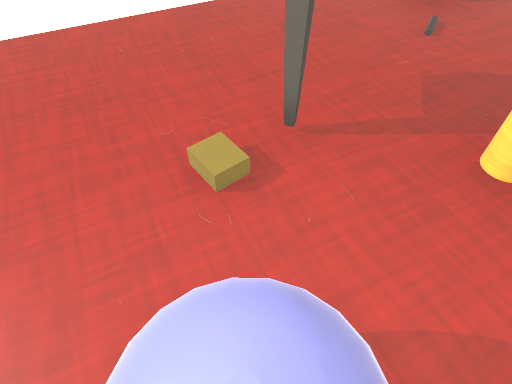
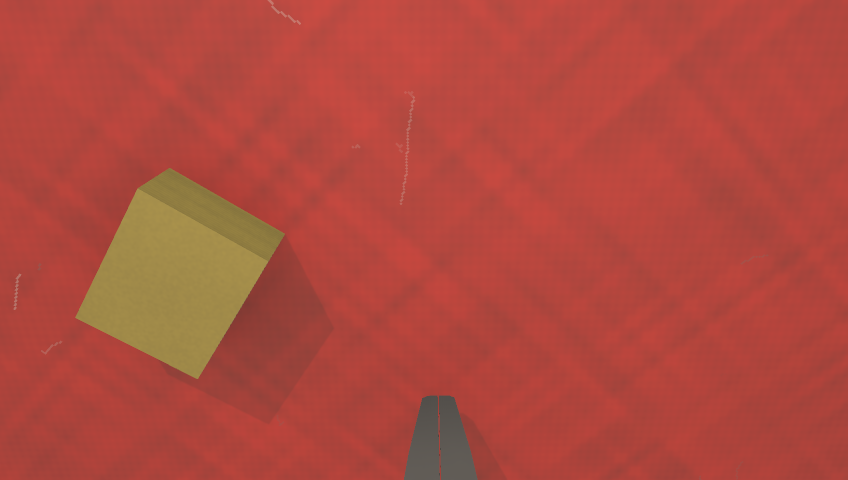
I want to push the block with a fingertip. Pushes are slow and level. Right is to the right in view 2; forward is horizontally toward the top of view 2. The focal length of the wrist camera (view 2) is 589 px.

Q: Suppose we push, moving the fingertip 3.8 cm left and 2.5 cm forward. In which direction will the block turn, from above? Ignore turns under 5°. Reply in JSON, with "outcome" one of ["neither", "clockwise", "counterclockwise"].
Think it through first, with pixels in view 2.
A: The push goes from [438, 406] to [221, 291].
In view 2, it goes mostly left.
The center of mass is at [183, 274]. Projected to the push's height, it's at [186, 271].
The push's line passes through the center of mass.
Pushing left, through the center of mass, slides it with almost no turn.
Answer: {"outcome": "neither"}
